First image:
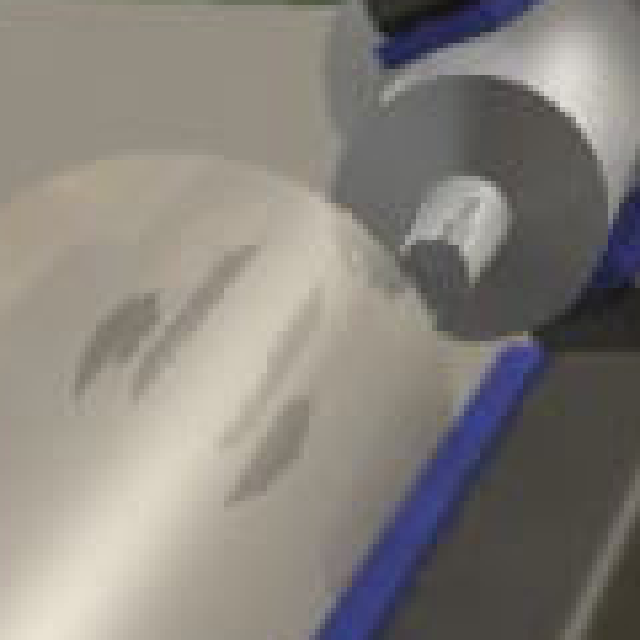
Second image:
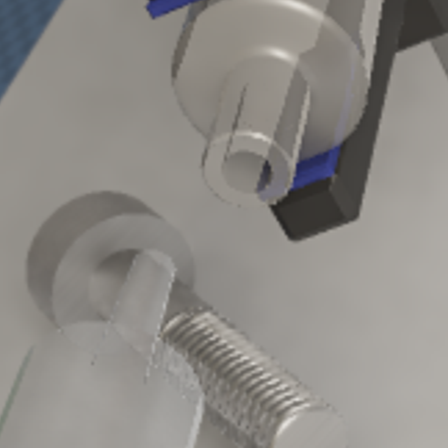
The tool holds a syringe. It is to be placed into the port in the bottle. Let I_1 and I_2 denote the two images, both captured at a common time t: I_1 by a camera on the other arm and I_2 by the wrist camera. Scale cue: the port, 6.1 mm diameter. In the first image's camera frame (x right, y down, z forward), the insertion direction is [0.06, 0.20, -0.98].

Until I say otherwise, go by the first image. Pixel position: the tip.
(432, 275)
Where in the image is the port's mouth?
(265, 299)
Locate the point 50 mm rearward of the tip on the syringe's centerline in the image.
(514, 132)
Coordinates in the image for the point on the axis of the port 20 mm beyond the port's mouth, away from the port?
(329, 212)
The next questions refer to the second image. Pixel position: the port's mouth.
(246, 172)
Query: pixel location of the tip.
(154, 266)
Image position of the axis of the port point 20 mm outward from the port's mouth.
(222, 269)
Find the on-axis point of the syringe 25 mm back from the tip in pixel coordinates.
(102, 421)
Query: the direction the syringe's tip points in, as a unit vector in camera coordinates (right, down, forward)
[0.03, -0.62, 0.78]
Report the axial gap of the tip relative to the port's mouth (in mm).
23.6 mm
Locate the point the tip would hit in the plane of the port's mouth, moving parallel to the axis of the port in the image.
(189, 151)
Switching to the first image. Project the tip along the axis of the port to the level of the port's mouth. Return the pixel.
(371, 385)
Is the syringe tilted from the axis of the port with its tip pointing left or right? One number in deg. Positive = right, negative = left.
1
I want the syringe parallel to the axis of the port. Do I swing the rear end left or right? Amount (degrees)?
Right, 1°
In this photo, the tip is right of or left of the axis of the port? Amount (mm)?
Right, 5.3 mm
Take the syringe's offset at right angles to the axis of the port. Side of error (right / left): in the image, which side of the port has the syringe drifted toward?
Right
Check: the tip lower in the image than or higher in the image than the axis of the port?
Lower
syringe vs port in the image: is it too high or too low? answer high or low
low
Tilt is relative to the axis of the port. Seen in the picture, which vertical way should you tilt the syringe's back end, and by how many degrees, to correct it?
Up, 2°
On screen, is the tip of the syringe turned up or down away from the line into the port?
up
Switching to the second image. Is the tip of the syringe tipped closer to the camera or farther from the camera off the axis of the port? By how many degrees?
Closer, 2°
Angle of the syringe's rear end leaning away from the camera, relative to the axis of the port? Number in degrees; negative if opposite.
2
